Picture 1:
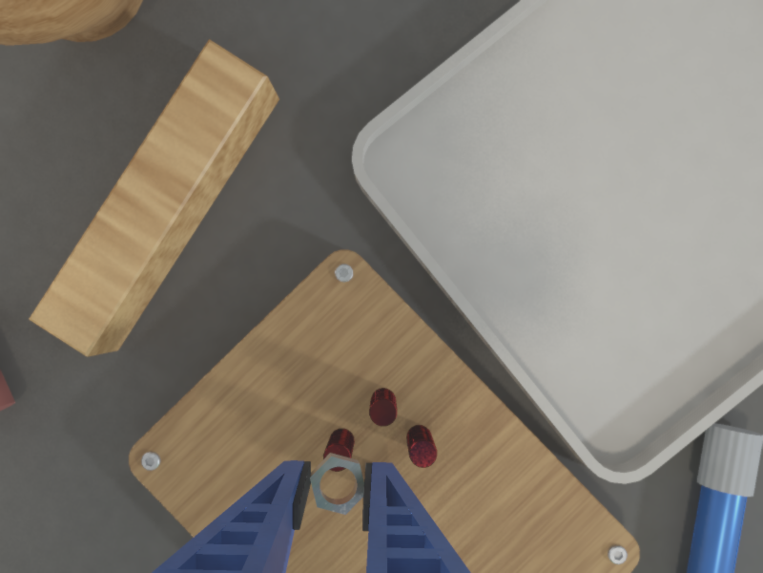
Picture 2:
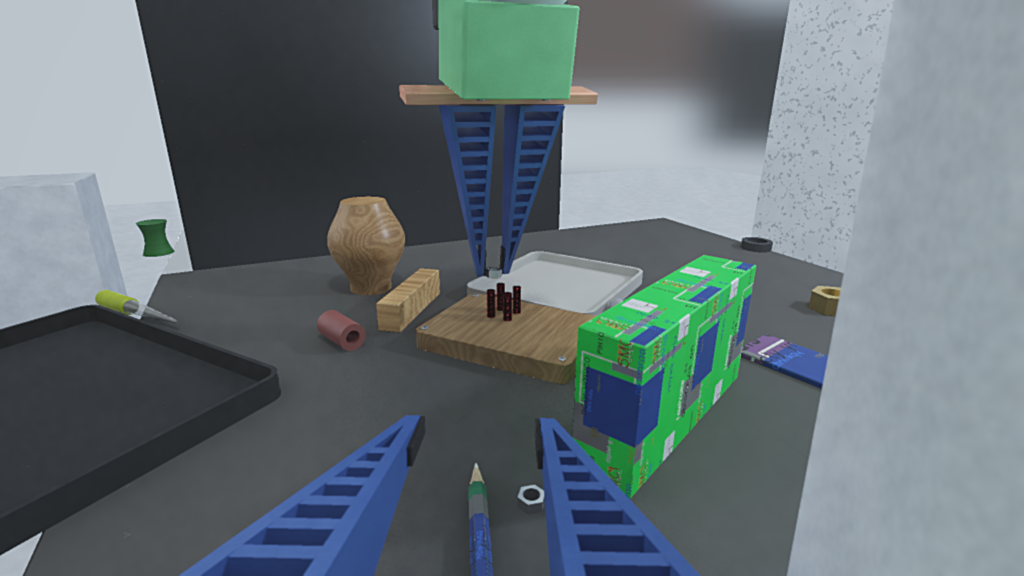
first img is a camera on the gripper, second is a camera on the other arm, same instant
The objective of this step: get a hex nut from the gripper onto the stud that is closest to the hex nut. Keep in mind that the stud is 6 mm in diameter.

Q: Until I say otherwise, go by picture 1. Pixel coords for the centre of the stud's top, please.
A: (336, 458)

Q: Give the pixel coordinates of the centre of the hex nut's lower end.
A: (337, 480)

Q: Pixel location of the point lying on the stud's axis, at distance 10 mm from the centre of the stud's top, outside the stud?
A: (333, 469)

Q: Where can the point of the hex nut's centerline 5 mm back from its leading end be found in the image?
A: (338, 485)

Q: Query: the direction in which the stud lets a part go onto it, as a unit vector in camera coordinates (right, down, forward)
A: [0.00, 0.01, 1.00]

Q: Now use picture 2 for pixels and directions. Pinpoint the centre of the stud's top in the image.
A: (490, 290)

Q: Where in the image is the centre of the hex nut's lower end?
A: (492, 276)

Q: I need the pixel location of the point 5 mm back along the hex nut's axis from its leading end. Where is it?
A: (493, 268)

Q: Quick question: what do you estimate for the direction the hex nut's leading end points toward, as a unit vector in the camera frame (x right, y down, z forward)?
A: [-0.08, 0.97, 0.24]

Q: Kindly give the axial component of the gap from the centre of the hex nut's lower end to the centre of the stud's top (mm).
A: 10

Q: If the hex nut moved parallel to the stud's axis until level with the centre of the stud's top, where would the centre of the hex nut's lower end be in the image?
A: (493, 291)

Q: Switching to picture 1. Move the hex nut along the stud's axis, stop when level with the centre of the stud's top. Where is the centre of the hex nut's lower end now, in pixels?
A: (340, 468)

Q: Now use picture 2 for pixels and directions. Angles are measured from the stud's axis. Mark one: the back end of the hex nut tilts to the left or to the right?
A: right

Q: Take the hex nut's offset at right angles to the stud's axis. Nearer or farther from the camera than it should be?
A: nearer

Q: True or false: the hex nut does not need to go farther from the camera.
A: False

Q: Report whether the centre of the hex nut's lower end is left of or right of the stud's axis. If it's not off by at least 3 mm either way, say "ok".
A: ok

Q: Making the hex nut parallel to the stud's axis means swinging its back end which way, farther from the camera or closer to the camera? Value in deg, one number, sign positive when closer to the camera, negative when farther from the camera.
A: 6

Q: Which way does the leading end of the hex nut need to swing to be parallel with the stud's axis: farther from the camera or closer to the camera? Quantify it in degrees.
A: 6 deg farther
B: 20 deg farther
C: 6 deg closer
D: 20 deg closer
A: A
